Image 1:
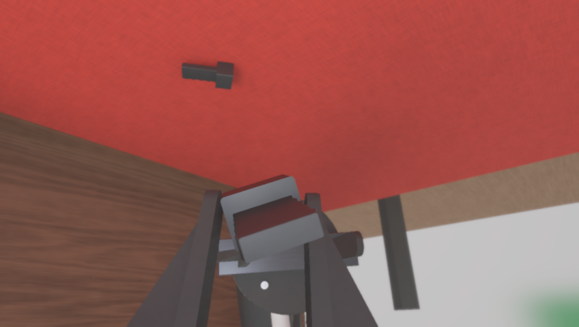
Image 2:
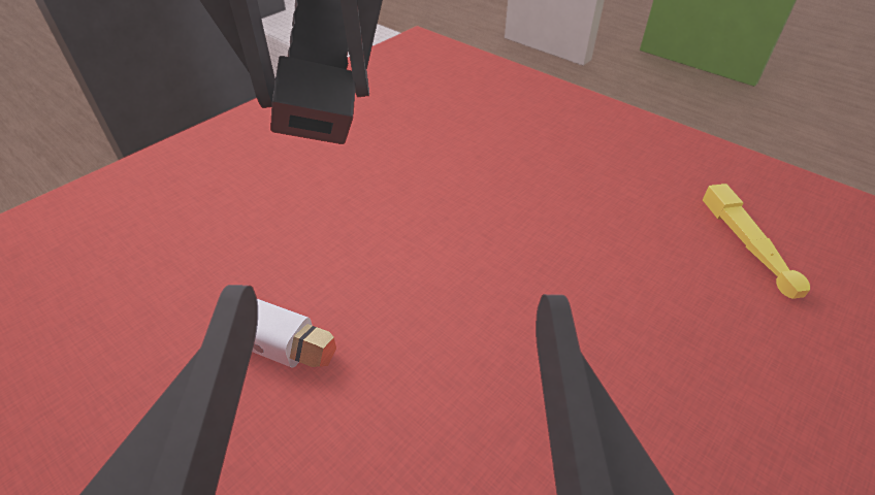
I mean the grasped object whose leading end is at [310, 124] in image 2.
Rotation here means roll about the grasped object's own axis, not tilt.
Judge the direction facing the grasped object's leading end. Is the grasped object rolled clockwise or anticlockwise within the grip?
clockwise
